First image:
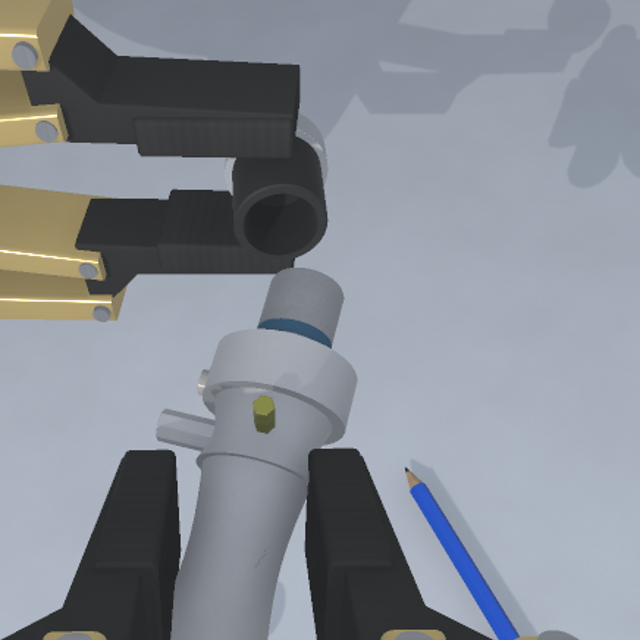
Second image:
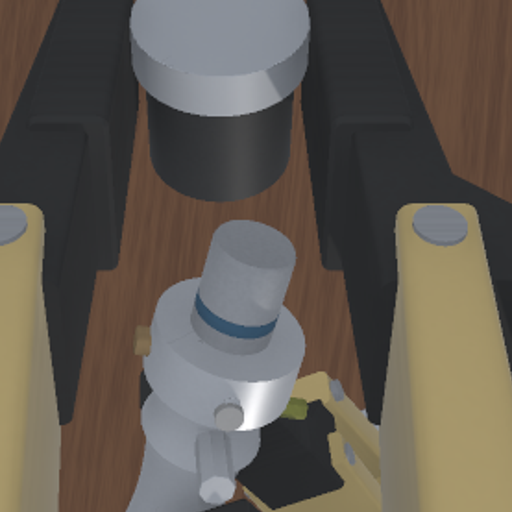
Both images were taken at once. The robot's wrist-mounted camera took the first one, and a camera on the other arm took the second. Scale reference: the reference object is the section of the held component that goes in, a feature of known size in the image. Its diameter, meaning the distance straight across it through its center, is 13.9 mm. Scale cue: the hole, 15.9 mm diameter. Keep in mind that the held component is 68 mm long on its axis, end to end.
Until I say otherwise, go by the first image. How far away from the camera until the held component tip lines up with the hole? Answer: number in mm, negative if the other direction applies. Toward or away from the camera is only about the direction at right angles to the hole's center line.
+5
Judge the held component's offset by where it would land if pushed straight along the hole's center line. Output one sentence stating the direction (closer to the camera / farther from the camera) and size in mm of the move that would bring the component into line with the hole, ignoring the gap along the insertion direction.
Move it 5 mm farther from the camera.
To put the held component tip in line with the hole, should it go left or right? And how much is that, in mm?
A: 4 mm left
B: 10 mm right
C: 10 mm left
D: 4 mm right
A
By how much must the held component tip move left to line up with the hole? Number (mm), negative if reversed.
+4
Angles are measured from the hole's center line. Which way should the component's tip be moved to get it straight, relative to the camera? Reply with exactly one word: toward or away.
away
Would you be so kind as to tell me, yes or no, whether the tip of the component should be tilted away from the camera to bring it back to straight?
Yes
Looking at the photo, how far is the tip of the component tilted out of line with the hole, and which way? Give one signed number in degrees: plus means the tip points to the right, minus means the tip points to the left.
18°
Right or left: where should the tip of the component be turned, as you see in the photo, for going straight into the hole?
left
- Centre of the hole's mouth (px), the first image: [280, 225]
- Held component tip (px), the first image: [307, 288]
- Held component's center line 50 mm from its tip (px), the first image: [236, 545]
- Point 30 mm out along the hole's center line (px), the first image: [289, 330]
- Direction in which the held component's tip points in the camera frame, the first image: [0.27, -0.92, 0.30]
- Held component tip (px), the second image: [255, 243]
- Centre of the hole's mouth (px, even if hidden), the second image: [219, 150]
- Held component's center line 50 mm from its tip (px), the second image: [185, 478]
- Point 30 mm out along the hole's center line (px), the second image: [219, 281]
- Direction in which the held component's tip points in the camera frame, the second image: [0.24, -0.92, -0.32]
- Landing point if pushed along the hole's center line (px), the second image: [259, 131]
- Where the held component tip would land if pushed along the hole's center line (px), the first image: [298, 201]
